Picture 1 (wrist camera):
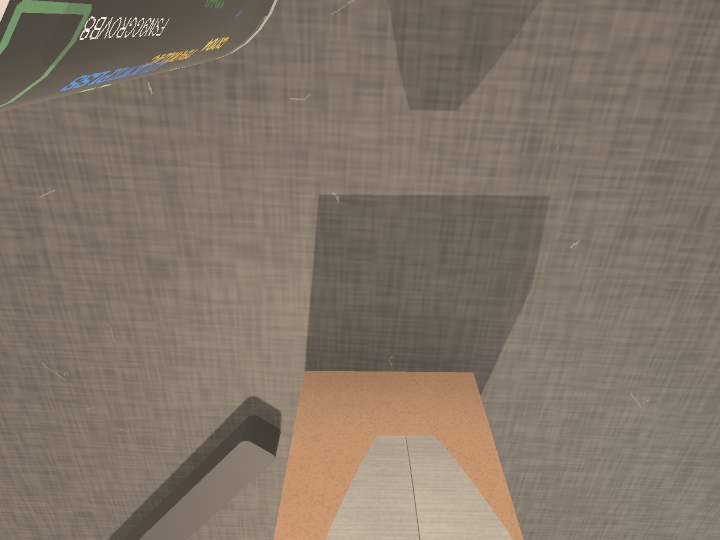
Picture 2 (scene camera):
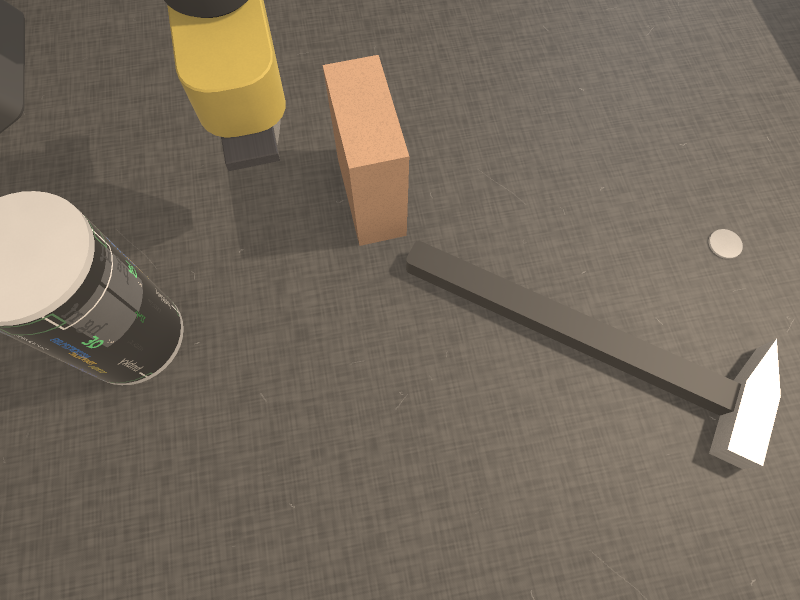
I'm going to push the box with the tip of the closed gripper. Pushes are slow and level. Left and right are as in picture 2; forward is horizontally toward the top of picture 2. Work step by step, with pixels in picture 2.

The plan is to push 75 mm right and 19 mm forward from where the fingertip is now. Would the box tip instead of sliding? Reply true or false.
Center of mass: (368, 157)
Path: (266, 146) to (393, 121)
The push is 77 mm up, and the edge of the base is 17 mm past the center of mass.
Tipping takes table friction over about 0.2, and most tables have more.
Answer: true
